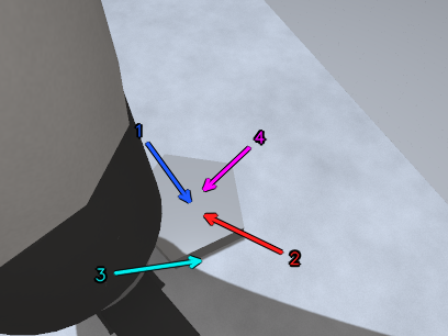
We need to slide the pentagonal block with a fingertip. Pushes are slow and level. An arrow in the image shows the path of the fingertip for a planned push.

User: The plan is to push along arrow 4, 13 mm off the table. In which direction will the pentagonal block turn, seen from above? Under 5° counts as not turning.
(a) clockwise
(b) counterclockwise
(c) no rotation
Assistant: c
